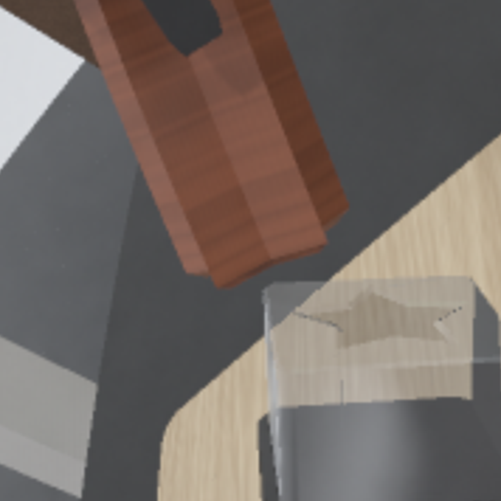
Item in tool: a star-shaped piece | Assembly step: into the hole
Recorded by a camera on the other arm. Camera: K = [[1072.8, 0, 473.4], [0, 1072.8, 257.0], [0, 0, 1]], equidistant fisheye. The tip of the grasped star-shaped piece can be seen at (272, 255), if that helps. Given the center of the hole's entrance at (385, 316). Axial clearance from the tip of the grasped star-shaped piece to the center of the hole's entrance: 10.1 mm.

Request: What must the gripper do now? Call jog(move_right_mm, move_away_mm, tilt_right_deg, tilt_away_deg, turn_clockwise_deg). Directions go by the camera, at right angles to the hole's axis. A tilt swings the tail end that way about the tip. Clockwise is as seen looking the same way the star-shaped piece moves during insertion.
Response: jog(11.9, 9.2, 21, -2, 0)
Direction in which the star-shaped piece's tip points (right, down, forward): [0.33, 0.90, 0.30]
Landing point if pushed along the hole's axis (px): (275, 348)
